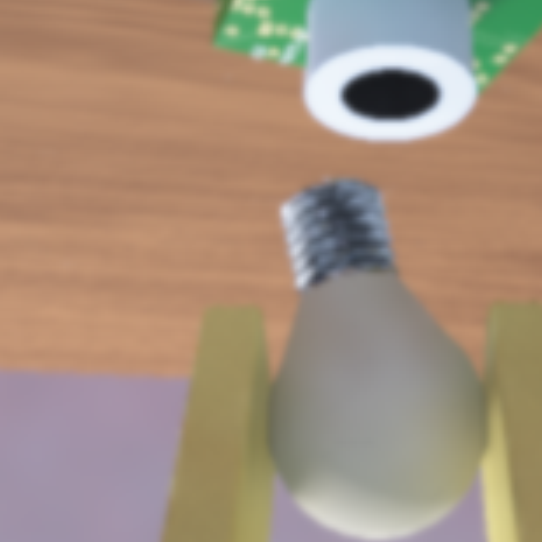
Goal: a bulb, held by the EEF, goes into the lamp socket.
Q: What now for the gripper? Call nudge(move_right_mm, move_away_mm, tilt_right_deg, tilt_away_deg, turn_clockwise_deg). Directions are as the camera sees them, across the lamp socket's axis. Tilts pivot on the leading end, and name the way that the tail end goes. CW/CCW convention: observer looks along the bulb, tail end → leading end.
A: nudge(7.3, 1.4, -11, 0, 0)
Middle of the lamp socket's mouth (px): (390, 96)
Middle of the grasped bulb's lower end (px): (331, 201)
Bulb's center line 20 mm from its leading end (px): (365, 363)
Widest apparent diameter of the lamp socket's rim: 104 px
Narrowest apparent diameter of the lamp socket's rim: 56 px
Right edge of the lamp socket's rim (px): (442, 96)
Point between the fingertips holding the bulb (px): (376, 367)
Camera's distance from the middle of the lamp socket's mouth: 12.6 cm
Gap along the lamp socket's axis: 15.6 mm
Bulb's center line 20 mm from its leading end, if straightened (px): (328, 367)
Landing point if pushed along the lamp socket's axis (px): (332, 90)
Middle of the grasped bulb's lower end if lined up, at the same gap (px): (392, 206)
